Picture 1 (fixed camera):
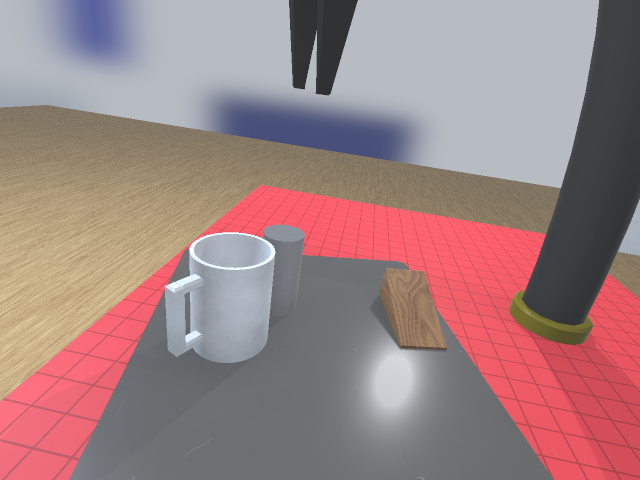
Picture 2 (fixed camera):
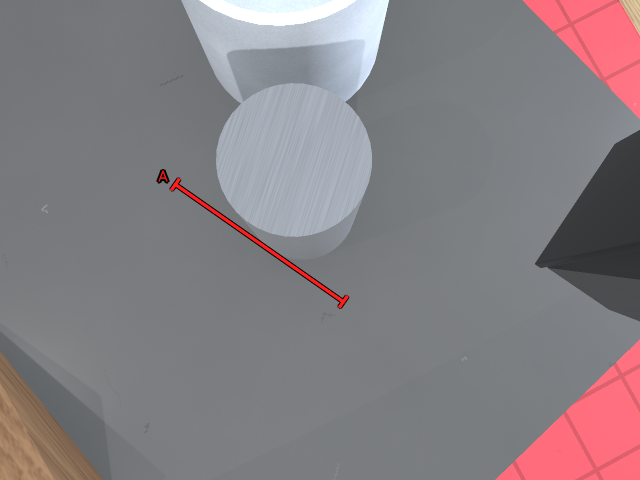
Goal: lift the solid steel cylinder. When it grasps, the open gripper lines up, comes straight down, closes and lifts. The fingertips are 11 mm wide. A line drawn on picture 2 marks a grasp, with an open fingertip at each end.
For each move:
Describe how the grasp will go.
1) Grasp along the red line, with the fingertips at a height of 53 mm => It slips out as the fingers close.
